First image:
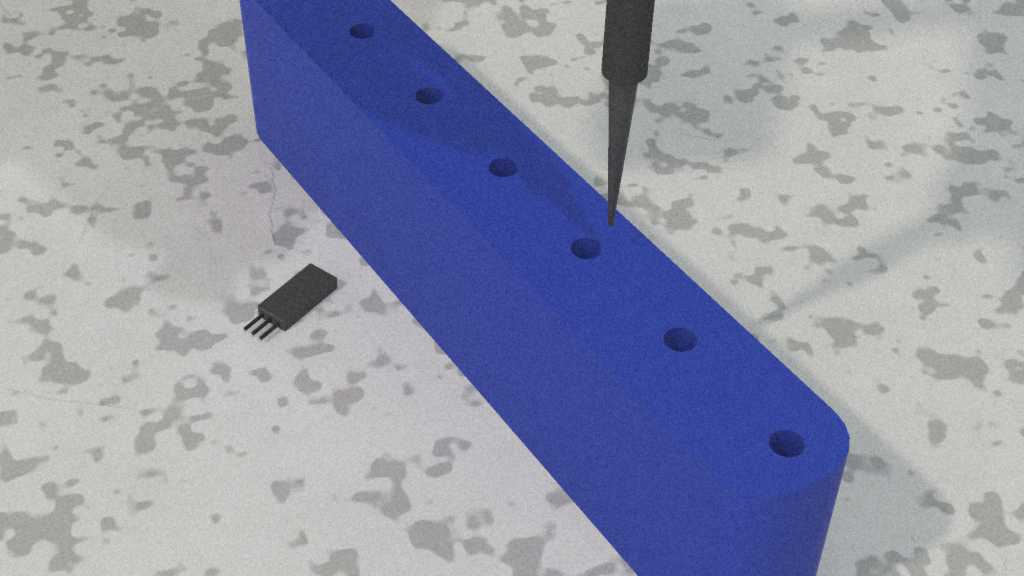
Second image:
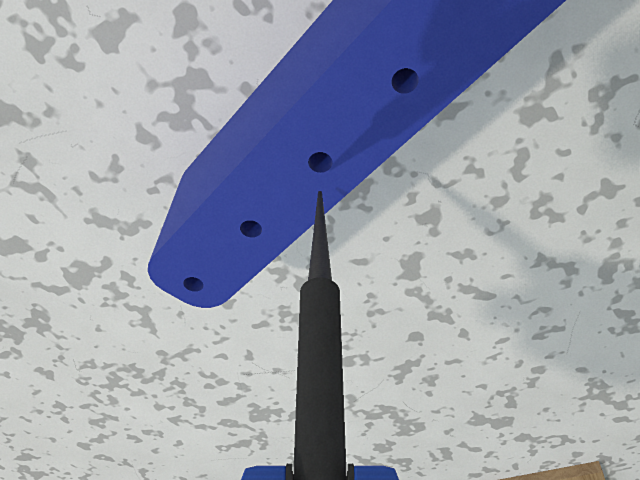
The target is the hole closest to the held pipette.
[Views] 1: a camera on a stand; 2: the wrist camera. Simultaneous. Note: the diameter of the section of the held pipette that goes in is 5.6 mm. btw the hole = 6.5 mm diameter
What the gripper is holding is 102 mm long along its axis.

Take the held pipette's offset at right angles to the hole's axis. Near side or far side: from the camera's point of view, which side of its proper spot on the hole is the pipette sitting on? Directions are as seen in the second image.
Far side

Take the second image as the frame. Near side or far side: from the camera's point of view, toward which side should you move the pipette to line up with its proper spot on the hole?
Near side

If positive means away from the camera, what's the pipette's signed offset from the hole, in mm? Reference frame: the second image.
+4.5 mm

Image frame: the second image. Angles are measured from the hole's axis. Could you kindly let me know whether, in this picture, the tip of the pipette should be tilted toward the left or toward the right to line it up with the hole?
The tip should be tilted toward the right.

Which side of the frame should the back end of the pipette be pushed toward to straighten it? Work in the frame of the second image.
Left
